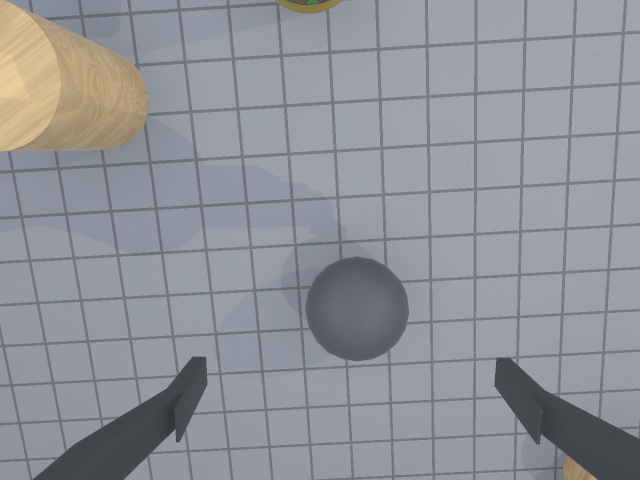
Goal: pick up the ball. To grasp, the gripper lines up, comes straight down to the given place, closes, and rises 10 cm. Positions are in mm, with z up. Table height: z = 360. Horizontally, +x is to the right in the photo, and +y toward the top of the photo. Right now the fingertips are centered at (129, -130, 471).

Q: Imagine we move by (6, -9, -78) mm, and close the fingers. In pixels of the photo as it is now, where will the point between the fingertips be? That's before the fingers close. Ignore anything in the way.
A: (353, 314)

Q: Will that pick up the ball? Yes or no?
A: Yes

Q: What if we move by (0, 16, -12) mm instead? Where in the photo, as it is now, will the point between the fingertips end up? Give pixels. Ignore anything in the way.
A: (349, 314)

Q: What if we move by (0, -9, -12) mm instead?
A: (348, 377)

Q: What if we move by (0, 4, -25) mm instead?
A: (347, 329)

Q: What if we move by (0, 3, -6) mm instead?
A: (349, 355)

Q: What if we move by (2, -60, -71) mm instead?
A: (344, 414)

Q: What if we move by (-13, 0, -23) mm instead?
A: (313, 342)
